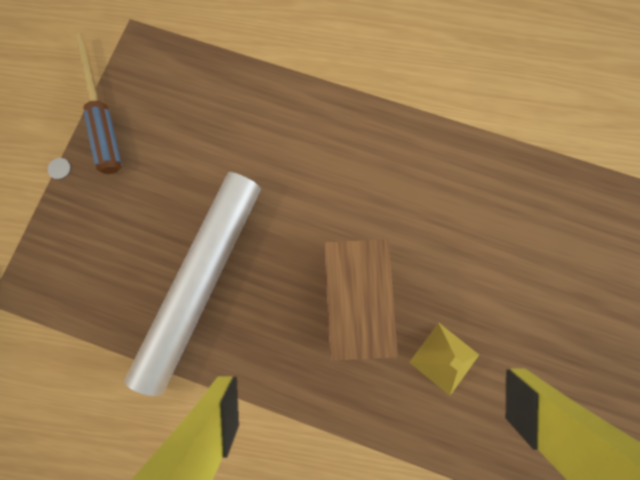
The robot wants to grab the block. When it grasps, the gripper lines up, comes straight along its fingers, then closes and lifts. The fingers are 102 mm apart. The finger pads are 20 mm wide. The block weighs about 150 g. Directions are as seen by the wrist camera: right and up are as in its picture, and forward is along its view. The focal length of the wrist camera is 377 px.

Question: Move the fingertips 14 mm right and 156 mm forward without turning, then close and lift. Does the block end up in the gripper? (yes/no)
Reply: yes

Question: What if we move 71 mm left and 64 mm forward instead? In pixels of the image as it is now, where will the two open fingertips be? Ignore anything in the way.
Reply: [135, 351] and [319, 346]

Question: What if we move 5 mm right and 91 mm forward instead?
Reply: [278, 338] and [441, 334]
